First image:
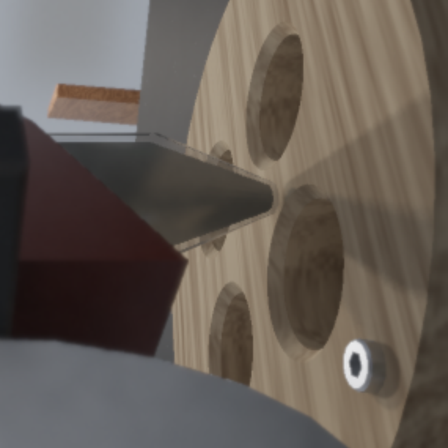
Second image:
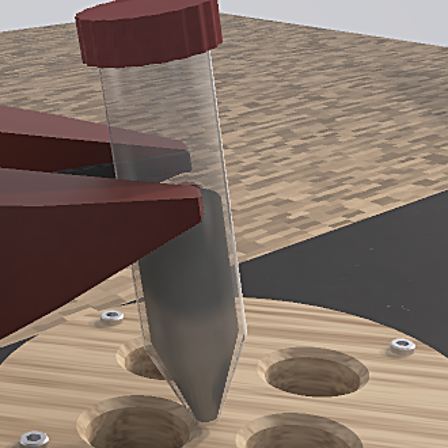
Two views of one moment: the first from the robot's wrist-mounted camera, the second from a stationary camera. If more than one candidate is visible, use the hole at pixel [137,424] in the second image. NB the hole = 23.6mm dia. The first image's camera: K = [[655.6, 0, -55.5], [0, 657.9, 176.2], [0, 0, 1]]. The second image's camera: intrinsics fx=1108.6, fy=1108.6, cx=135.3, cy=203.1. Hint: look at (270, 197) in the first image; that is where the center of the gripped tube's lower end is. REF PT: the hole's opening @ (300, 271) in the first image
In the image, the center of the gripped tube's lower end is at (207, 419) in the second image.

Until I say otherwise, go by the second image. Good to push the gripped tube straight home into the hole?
Not yet. Swing the gripped tube's rear end 8.8 degrees to the right, pivoting on its leading end. Move the gripped tube 16 mm to the left. Then guide it straight in.
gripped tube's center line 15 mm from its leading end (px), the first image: (184, 197)
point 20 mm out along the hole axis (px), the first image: (169, 257)
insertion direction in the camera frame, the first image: [0.99, 0.10, -0.12]
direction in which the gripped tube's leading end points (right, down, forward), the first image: [1.00, 0.00, 0.00]
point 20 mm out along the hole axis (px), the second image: (138, 342)
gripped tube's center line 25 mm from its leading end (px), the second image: (192, 318)
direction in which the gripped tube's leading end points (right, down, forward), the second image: [0.15, 0.94, 0.31]
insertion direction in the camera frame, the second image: [0.00, 0.95, 0.31]
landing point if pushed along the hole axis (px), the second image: (207, 426)
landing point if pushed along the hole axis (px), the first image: (280, 198)

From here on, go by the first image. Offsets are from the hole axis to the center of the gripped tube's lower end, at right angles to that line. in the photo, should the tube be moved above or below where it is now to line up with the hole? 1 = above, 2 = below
2
